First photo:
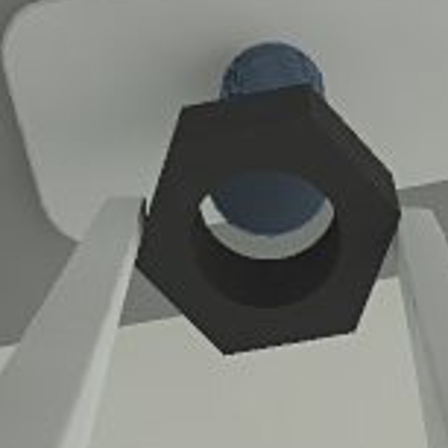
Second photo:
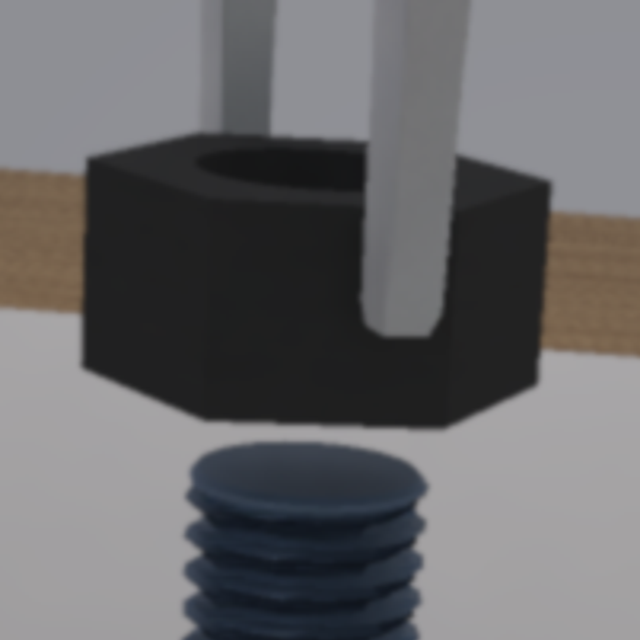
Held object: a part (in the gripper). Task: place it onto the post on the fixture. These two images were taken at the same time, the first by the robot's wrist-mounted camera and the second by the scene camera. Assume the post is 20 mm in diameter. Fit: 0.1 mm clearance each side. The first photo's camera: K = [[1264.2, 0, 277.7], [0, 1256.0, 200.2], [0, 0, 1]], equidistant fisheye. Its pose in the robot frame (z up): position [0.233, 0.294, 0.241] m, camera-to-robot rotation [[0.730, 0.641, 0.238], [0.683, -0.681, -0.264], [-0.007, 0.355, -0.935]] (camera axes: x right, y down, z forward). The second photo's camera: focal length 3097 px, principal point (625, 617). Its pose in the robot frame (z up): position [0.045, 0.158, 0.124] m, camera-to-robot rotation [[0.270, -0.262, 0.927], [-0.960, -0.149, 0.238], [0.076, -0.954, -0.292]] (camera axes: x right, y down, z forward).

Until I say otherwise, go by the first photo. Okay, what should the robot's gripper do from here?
It's lined up and straight, so push it straight on.
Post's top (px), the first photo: (268, 179)
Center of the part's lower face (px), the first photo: (267, 196)
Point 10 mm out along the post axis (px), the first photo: (267, 203)
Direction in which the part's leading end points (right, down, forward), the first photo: [0.01, -0.36, 0.93]
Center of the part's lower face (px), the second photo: (312, 379)
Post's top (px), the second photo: (308, 468)
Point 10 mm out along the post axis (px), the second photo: (314, 348)
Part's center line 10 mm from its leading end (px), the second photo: (317, 256)
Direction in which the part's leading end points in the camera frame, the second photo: [-0.08, 0.95, 0.29]
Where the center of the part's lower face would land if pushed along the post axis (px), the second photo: (308, 468)
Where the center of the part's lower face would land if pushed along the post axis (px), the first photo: (268, 179)
